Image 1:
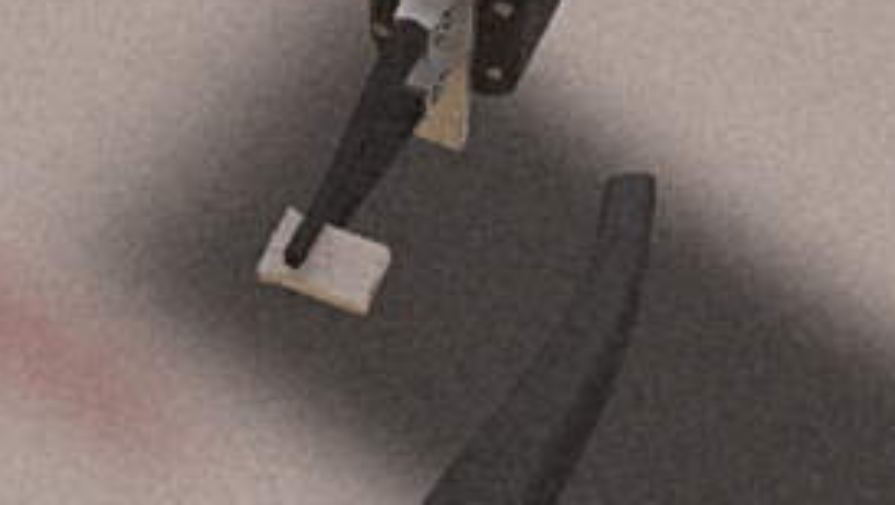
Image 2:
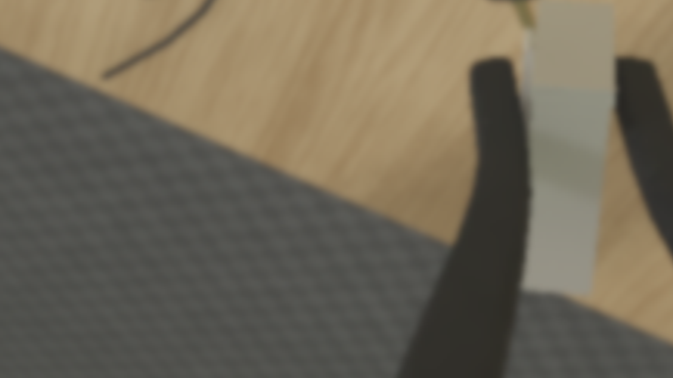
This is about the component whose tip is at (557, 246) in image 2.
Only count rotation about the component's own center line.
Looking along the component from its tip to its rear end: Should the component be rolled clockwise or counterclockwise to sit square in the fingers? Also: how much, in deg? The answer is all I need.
Clockwise, 9 degrees
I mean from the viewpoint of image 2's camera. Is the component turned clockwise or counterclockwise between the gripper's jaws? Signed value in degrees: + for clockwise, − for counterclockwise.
9
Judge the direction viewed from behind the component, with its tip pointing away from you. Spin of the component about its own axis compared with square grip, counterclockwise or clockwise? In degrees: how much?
Clockwise, 9 degrees
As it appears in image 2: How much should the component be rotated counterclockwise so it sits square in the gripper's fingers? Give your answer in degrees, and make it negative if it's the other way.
9
